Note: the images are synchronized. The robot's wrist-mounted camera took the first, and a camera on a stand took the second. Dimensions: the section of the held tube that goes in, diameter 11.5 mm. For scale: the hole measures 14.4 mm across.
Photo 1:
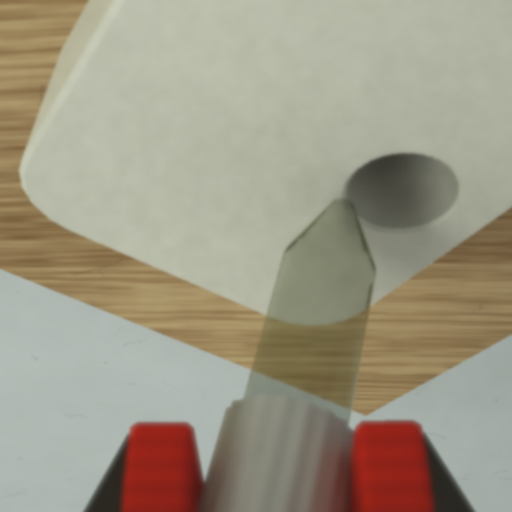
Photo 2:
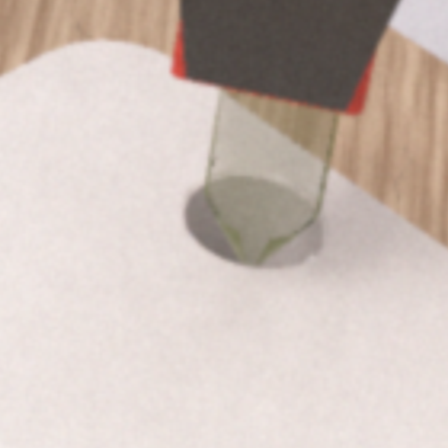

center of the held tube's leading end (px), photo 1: (342, 206)
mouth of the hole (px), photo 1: (401, 195)
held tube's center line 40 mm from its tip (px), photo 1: (276, 492)
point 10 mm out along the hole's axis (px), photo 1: (406, 255)
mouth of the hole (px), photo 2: (254, 218)
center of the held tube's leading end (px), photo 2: (251, 255)
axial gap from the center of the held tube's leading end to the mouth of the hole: 2 mm
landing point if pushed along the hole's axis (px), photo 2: (249, 266)
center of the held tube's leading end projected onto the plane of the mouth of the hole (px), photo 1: (342, 197)
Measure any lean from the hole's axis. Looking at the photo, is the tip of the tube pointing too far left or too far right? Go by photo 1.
It's pointing too far right.
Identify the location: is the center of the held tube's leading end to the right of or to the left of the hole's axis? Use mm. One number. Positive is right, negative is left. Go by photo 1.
-8
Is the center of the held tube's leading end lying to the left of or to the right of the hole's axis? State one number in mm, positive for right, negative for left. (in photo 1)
-8
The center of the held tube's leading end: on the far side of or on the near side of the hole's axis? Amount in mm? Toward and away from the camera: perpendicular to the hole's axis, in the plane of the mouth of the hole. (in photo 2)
near side, 8 mm
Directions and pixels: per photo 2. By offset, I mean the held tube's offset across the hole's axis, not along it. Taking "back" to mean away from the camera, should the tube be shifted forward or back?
back
